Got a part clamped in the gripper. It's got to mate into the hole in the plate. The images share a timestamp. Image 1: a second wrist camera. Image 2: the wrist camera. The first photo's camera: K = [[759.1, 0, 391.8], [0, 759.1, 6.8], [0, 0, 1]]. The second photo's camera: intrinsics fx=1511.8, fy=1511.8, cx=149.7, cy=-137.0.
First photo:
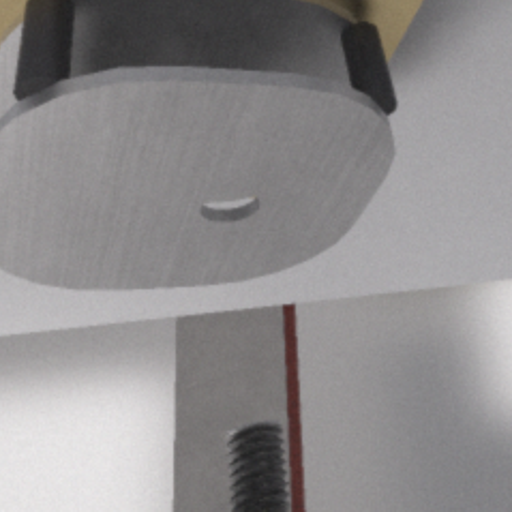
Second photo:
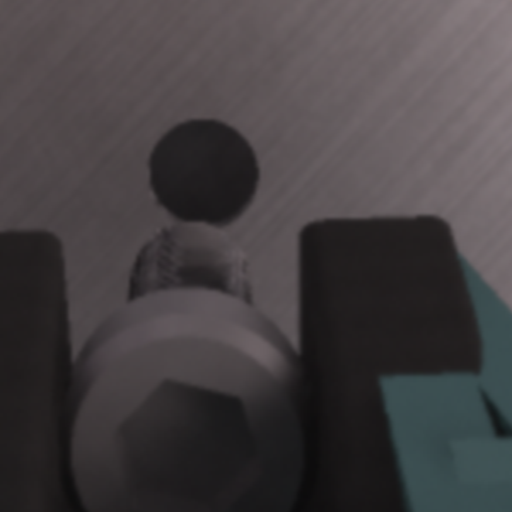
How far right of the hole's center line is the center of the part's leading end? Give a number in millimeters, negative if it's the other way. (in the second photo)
-0.7
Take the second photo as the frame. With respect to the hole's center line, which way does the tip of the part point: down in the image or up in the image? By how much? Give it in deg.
down, 0.1 degrees
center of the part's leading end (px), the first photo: [253, 428]
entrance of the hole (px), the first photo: [230, 207]
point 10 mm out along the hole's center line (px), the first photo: [236, 284]
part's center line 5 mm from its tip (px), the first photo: [258, 483]
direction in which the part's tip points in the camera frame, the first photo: [-0.21, -0.73, 0.65]
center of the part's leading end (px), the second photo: [190, 278]
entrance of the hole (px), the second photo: [203, 174]
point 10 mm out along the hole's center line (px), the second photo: [203, 206]
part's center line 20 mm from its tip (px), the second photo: [188, 420]
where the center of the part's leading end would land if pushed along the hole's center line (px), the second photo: [192, 177]
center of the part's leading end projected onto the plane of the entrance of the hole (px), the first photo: [234, 205]
